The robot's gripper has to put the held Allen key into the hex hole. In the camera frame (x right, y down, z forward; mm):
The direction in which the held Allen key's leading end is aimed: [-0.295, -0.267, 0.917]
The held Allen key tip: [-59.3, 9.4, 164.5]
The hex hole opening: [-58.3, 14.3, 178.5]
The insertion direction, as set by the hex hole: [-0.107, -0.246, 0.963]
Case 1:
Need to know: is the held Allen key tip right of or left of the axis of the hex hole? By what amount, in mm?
2.3 mm left

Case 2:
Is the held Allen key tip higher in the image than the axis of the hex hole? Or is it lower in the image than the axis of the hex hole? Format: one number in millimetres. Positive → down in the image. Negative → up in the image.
-8.2

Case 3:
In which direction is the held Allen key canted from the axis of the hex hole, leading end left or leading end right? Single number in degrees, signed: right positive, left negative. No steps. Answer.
-11.1

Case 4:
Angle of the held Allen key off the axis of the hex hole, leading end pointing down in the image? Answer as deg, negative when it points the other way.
-1.8
